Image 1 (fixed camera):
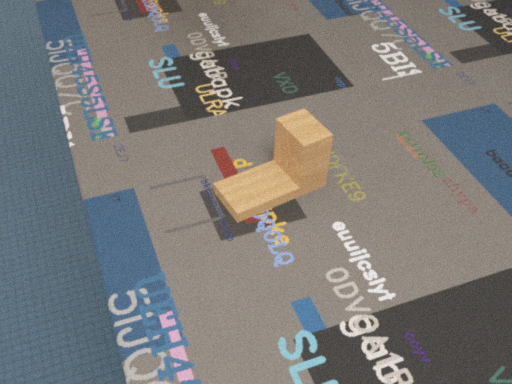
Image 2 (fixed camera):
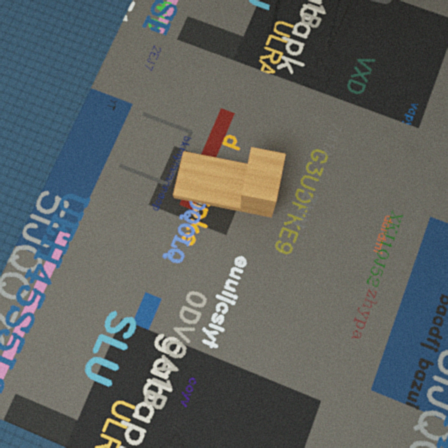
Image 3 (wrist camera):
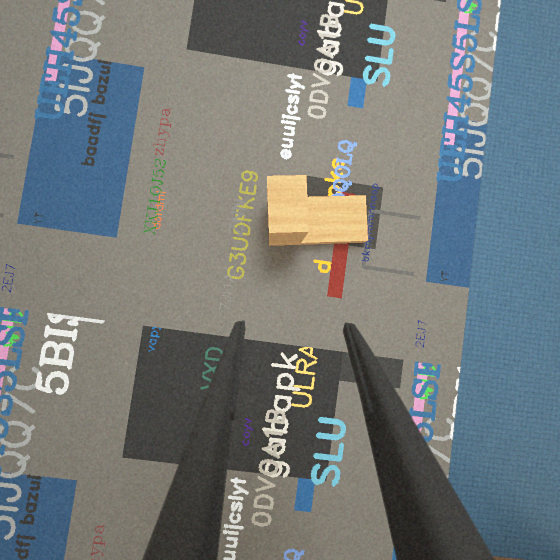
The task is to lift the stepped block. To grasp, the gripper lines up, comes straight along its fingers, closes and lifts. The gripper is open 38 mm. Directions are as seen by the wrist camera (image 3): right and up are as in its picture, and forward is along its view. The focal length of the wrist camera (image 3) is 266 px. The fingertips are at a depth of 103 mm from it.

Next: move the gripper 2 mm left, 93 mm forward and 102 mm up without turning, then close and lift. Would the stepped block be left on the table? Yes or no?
Yes

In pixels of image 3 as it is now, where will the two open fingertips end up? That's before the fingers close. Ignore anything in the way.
(259, 164) and (311, 166)

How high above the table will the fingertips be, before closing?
54 mm

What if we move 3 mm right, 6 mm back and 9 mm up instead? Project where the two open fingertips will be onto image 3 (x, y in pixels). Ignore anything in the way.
(251, 303) and (356, 305)
